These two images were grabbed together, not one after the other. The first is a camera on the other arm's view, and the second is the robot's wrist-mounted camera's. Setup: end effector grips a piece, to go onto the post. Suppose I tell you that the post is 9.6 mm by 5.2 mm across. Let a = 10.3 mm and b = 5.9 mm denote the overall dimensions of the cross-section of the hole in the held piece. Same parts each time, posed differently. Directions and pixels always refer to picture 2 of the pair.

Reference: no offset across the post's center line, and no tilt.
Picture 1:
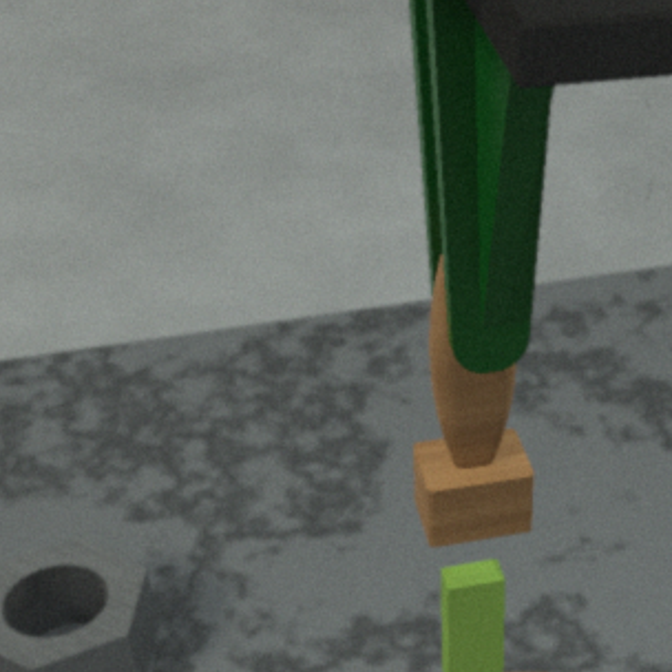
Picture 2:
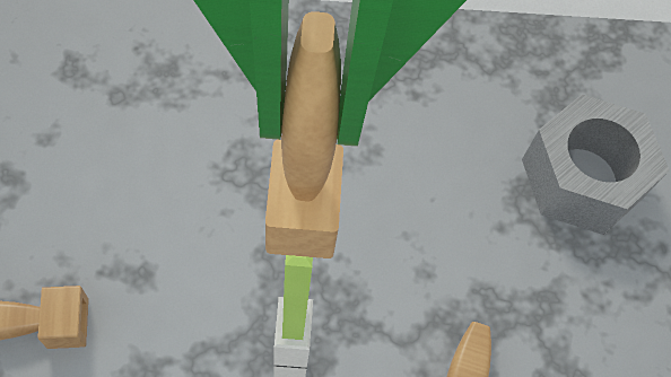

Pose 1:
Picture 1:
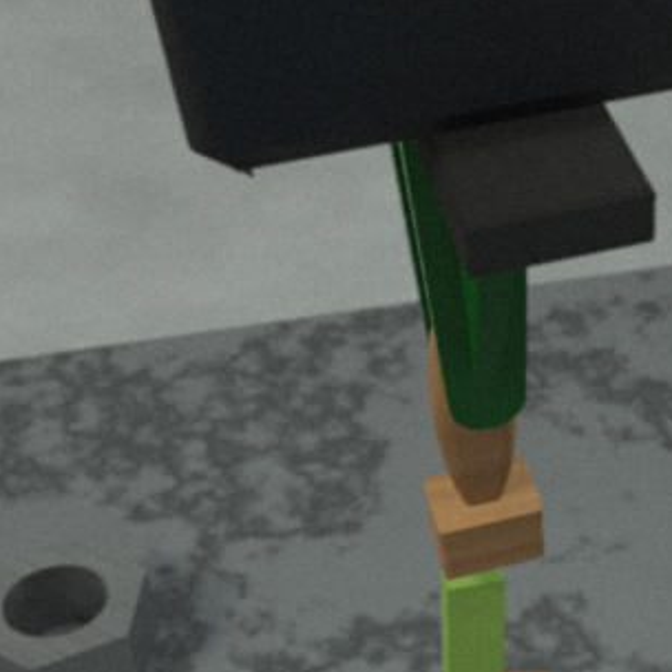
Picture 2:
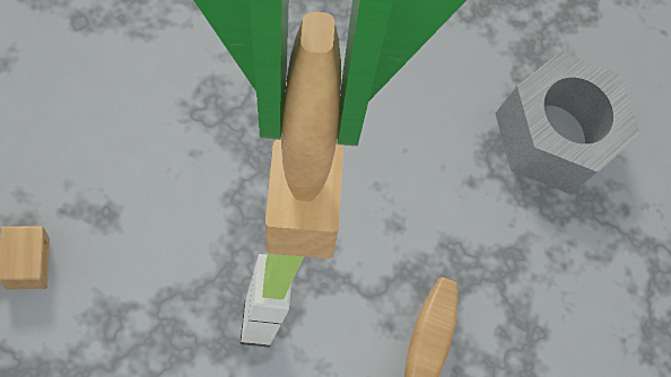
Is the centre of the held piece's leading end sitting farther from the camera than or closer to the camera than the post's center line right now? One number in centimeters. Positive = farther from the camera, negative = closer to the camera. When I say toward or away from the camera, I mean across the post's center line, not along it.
-0.23
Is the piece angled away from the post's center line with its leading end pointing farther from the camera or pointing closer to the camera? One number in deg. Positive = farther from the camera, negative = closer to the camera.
-4
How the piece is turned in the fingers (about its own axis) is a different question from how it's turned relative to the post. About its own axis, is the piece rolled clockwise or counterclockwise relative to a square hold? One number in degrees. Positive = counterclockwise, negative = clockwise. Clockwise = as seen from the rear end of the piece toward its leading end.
0
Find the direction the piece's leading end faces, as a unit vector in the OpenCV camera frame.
[-0.06, 0.41, 0.91]

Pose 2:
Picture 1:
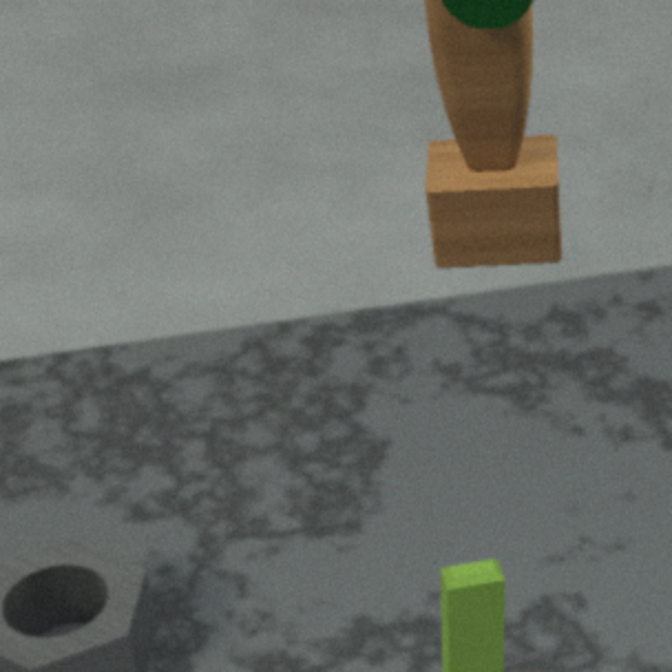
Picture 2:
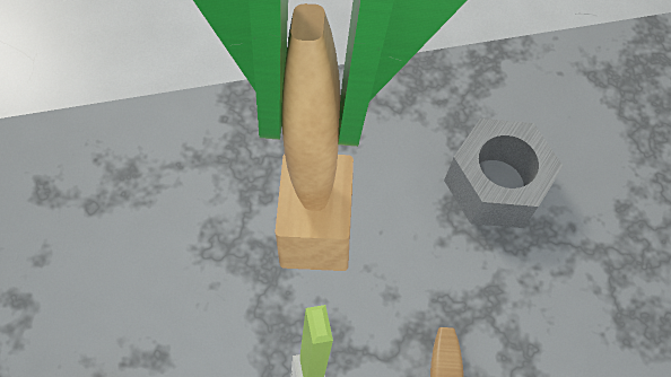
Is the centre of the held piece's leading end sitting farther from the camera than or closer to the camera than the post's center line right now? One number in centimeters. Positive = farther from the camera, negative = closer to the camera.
-0.37
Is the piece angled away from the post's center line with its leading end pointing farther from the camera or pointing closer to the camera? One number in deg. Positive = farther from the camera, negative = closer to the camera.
-4
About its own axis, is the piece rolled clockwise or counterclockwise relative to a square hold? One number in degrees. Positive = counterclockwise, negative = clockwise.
0
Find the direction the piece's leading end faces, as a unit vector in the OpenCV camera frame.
[0.01, 0.49, 0.87]

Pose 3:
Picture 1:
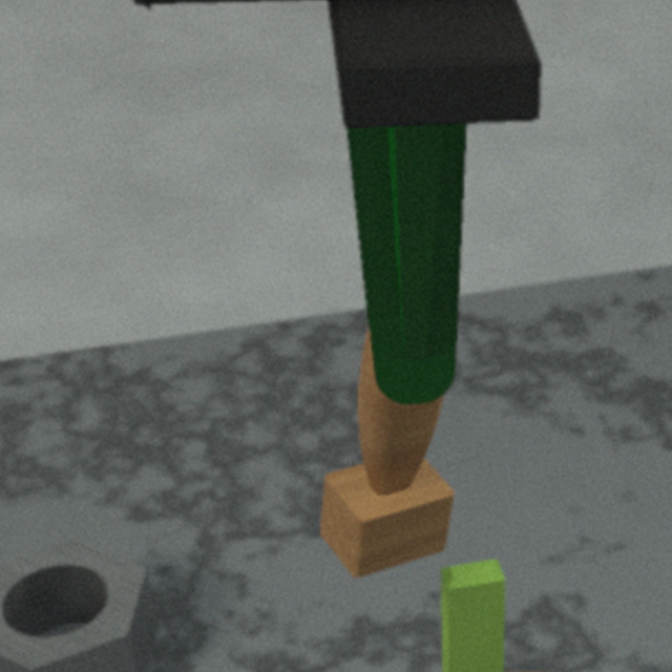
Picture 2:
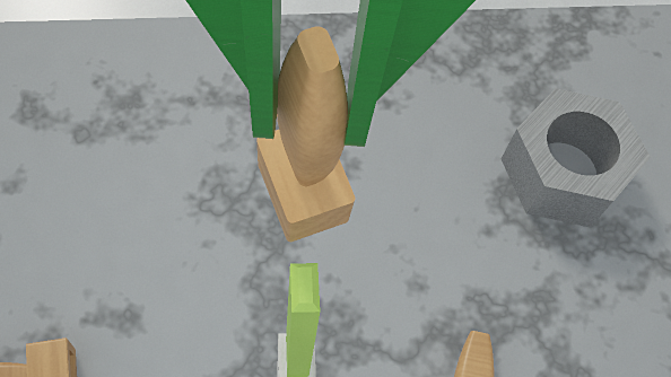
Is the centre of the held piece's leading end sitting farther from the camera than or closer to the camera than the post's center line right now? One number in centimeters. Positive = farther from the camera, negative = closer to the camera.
1.43
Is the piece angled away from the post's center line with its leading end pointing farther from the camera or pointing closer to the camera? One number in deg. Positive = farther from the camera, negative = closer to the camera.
8
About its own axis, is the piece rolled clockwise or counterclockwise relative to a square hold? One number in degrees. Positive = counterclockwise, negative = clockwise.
25
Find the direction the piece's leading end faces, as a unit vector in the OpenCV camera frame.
[-0.06, 0.28, 0.96]
